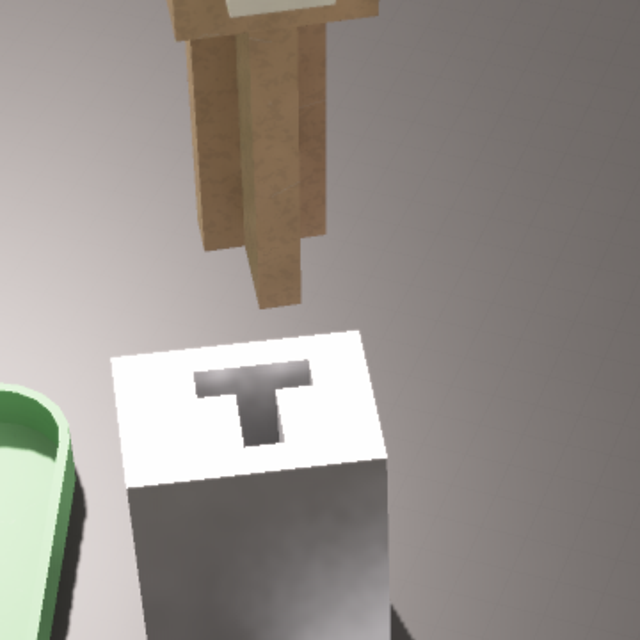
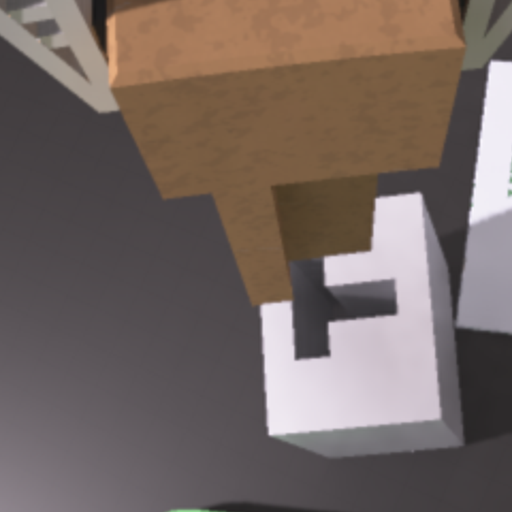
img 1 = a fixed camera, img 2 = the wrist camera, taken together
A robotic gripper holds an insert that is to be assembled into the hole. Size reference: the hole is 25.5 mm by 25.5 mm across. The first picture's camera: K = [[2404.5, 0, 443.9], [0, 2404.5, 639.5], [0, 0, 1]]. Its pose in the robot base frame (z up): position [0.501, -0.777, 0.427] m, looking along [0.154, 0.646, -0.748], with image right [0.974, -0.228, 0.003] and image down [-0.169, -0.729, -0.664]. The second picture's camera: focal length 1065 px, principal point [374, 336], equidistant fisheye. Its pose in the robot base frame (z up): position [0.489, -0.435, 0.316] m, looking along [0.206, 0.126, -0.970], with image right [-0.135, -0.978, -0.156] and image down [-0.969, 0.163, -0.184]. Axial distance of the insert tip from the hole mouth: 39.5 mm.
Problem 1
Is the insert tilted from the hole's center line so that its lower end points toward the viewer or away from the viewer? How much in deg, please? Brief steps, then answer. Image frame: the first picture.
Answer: If it were straight, the insert would be seen about 51° from end-on
It's seen about 40° from end-on
Its top leans 51 - 40 = 11° toward the viewer, so its lower end points away from the viewer
Final answer: 11 degrees away
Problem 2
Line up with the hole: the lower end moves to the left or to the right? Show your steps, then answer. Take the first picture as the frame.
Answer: Lower end at [269, 259], hole at [257, 404]
Gap along the axis ≈ 39.5 mm
Pushed straight in, it lands at [278, 403]
Its miss has a component of 21.0 px to the right
Scale that way ≈ 4.67 px/mm
Offset = 21.0 / 4.67 = 4.5 mm
Final answer: Left
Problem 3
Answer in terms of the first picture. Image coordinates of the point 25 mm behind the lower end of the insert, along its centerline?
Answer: [266, 174]
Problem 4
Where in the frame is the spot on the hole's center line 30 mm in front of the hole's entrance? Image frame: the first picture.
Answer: [249, 297]
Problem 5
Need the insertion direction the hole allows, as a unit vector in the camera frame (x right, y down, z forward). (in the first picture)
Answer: [0.00, 0.66, 0.75]
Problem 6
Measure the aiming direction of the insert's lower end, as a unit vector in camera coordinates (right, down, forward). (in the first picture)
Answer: [-0.04, 0.52, 0.85]
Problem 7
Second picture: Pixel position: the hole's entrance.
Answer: [343, 302]
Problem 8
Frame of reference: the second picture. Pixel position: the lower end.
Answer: [307, 238]
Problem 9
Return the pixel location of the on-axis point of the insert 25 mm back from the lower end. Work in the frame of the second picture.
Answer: [302, 197]
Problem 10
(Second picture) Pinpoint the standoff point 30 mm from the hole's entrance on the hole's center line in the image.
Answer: [317, 271]
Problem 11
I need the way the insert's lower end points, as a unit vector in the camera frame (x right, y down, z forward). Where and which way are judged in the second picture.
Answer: [-0.03, 0.21, 0.98]
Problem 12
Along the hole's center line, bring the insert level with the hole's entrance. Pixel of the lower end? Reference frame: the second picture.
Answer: [343, 284]
